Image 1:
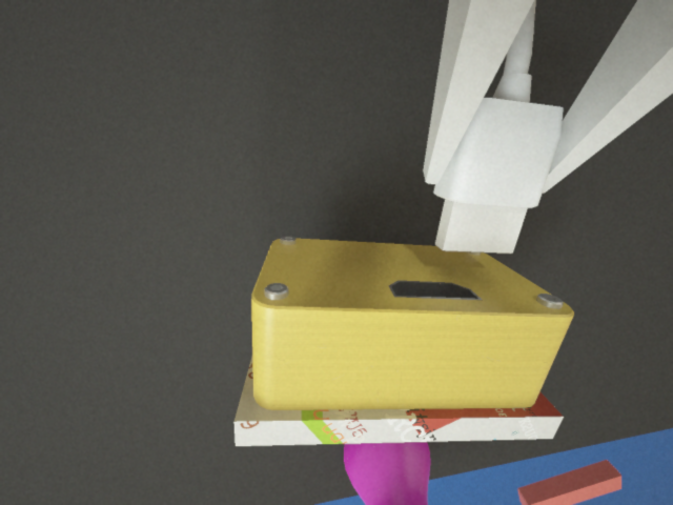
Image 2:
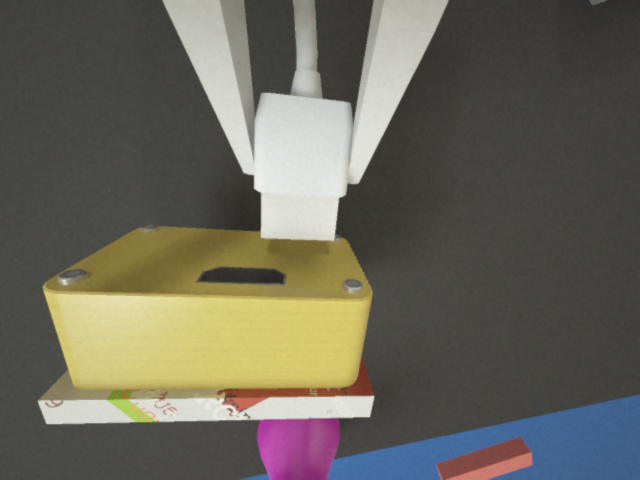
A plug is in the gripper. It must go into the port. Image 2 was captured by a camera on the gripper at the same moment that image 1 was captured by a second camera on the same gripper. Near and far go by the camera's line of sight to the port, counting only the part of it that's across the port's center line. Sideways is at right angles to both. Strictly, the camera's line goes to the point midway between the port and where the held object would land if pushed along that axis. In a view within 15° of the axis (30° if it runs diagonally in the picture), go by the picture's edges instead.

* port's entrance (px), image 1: [431, 289]
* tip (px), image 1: [470, 247]
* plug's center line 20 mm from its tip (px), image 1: [490, 174]
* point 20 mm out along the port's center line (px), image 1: [449, 212]
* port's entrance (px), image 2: [244, 275]
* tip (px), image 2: [297, 235]
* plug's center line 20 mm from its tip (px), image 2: [301, 166]
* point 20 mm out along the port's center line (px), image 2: [243, 202]
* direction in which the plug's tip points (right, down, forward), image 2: [-0.09, 0.93, 0.35]
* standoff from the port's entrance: 8.6 mm
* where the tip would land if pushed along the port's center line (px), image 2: [295, 261]
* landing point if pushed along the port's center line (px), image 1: [462, 275]
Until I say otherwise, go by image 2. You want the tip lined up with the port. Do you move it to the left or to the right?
left
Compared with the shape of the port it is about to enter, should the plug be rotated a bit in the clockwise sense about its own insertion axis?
Yes
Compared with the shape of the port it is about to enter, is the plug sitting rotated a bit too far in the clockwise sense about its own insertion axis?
No
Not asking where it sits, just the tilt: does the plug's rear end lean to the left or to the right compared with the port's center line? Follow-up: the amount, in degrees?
0°
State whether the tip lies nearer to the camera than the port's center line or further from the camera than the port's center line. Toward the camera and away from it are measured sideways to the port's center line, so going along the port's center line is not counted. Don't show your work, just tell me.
further
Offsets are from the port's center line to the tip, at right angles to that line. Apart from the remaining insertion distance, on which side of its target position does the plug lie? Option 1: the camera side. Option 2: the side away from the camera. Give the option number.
2
